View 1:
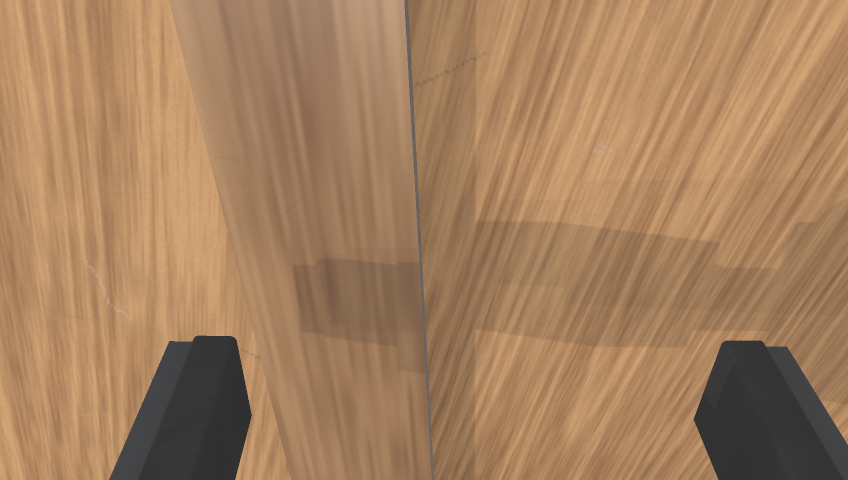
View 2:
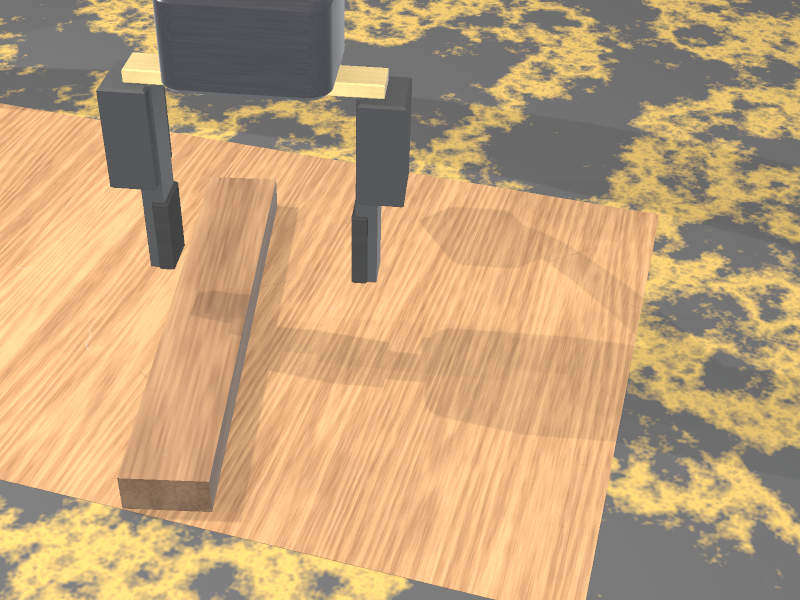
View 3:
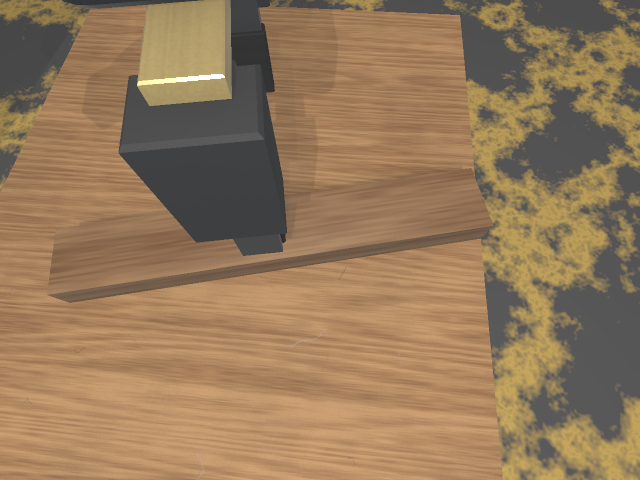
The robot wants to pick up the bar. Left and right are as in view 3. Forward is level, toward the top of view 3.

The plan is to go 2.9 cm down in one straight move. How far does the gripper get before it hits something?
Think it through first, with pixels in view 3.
Path of the gripper's tip: (258, 156) to (267, 188)
Height above the table: 4.0 cm to 1.1 cm
After 2.3 cm, a finger hits the bar at (251, 263).
Answer: About 2.3 cm
